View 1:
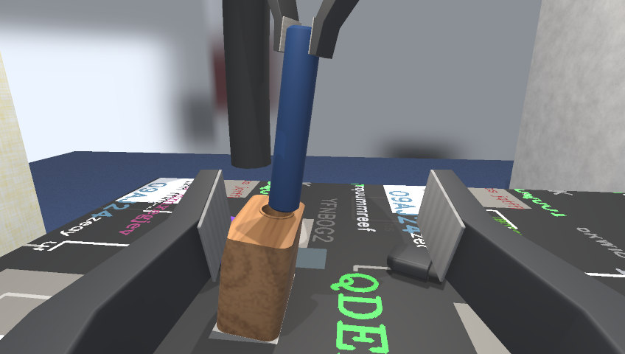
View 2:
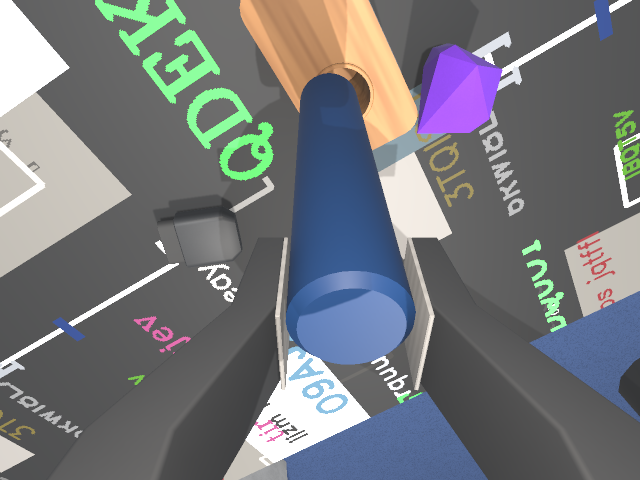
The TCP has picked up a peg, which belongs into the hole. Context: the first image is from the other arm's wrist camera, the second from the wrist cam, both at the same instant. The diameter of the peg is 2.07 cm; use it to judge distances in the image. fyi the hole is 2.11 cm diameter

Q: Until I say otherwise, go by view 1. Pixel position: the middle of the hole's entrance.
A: (277, 210)

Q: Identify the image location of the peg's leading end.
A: (283, 207)

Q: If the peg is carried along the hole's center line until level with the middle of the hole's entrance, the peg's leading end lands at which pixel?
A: (282, 212)

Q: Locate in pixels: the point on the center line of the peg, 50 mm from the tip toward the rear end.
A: (292, 132)

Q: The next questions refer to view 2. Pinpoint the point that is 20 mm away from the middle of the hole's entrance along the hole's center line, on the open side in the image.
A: (344, 116)

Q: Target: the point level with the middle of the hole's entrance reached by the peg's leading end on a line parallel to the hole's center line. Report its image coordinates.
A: (328, 97)

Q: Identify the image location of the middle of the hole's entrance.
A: (341, 97)

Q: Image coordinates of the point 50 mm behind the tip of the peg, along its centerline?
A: (334, 161)

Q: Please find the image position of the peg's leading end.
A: (328, 101)

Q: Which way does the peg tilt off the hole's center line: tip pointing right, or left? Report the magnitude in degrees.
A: Left, 1°

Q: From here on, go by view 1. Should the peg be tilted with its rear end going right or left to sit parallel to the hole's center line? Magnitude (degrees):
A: Right, 1°

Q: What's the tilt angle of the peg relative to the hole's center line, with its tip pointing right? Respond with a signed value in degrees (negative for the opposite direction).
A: 1
